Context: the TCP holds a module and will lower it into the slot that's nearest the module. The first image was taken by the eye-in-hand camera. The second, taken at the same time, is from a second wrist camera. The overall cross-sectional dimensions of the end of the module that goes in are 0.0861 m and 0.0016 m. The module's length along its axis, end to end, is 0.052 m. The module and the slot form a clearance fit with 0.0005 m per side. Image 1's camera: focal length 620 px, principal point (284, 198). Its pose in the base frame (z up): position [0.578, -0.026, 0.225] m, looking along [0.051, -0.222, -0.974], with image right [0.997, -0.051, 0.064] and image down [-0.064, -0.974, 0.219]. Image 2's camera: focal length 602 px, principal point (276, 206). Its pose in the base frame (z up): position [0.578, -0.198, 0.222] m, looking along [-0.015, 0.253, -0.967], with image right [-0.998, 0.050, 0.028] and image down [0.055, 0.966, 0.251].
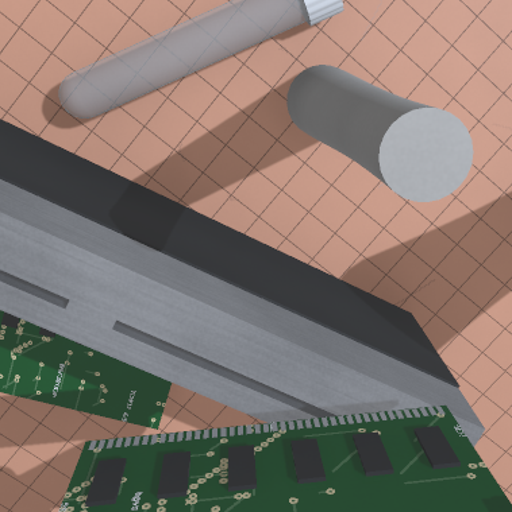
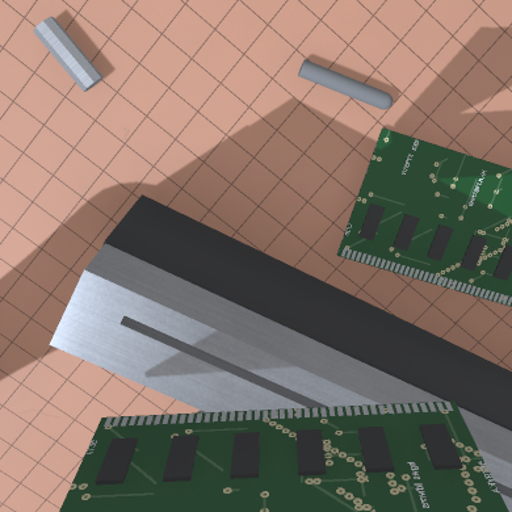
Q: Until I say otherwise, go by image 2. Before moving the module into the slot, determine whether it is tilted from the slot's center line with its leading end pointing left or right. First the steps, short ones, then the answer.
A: Leading end at (277, 411)
30 mm back along its center line: (278, 503)
If it were straight, that would be at (282, 500)
The difference has a component of 4.1 px left
At about 5.1 px/mm, that's 4.1 / 5.1 = 0.8 mm
Its back end leans asin(0.8 / 30) = 2° that way, so its leading end points right
Answer: right

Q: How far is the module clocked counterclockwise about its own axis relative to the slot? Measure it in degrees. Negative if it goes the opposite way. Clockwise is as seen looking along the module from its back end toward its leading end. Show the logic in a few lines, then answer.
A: Across its leading end, its midline runs from (110, 419) to (446, 403)
Matched to the slot, that would run from (123, 342) to (421, 476)
So it's rolled about 30° counterclockwise
Answer: 30

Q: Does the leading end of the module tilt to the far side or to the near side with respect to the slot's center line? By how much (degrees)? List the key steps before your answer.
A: Leading end at (277, 411)
30 mm back along its center line: (278, 503)
If it were straight, that would be at (282, 500)
The difference has a component of 2.9 px to the far side
At about 4.3 px/mm, that's 2.9 / 4.3 = 0.7 mm
Its back end leans asin(0.7 / 30) = 1° that way, so its leading end points to the near side
Answer: 1° to the near side

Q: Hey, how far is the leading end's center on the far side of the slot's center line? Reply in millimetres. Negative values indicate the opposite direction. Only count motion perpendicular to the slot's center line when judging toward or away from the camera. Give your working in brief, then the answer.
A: Image 2: leading end at (277, 411), slot at (273, 387)
Image 1: leading end at (270, 425), slot at (270, 392)
Let g be the gap along the axis, d the offset away from image 2's camera, and s the offset to the right in image 2
s ≈ 0.8 mm
In image 2 it looks 5.7 mm out along the axis: 0.52 g + 0.85 d = 5.7
In image 1 it looks 7.5 mm out along the axis: 0.5 g - 0.86 d - 0.02 s = 7.5
Solving: g = 12.9 mm, d = -1.2 mm
Answer: -1.2
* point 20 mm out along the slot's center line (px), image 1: (274, 438)
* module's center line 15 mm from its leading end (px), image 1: (274, 463)
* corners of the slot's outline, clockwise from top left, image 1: (120, 321), (413, 448), (408, 456), (115, 330)
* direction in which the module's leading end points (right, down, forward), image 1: [-0.09, -0.19, 0.98]
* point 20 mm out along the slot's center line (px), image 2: (275, 433)
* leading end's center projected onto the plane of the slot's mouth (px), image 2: (276, 383)
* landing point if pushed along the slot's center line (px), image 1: (268, 396)

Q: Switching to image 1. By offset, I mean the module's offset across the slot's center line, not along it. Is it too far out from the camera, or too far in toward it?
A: Too far out from the camera, 1.2 mm.

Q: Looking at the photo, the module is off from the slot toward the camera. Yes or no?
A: No
